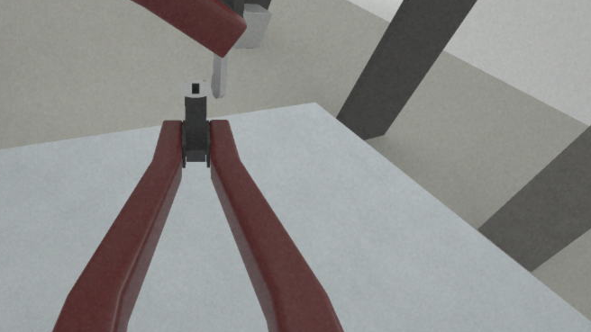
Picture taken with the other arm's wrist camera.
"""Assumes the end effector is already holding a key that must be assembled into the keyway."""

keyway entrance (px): [195, 88]
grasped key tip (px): [217, 96]
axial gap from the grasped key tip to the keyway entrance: 0.1 mm
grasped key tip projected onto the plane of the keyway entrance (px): [217, 97]
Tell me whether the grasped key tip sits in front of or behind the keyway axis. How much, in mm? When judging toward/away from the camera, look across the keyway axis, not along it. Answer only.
in front, 6.8 mm
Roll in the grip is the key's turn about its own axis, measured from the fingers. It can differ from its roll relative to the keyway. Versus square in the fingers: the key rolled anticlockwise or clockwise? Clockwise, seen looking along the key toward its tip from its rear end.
anticlockwise
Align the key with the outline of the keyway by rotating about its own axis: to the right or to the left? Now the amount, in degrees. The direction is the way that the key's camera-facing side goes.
left, 22.6°
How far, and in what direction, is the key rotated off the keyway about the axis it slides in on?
22.6 degrees counterclockwise
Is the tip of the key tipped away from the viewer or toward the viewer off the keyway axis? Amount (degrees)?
0.0°
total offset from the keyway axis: 10.9 mm
